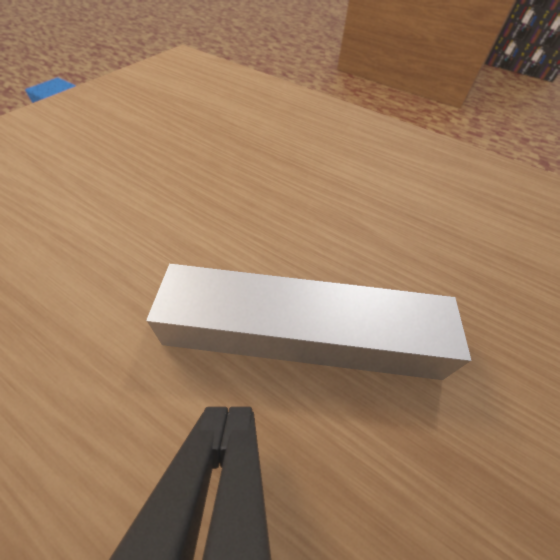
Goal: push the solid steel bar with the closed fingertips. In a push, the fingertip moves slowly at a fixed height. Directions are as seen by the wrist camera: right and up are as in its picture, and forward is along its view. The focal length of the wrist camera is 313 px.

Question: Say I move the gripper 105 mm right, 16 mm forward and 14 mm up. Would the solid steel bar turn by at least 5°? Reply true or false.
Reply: false
